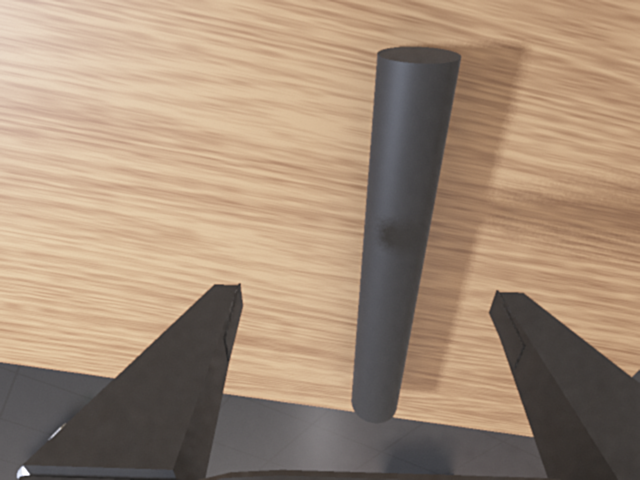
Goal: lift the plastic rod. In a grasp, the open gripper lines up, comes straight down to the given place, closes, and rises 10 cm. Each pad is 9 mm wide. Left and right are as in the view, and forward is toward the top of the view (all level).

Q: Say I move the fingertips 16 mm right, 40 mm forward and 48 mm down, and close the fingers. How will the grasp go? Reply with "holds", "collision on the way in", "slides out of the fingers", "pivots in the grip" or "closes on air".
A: holds
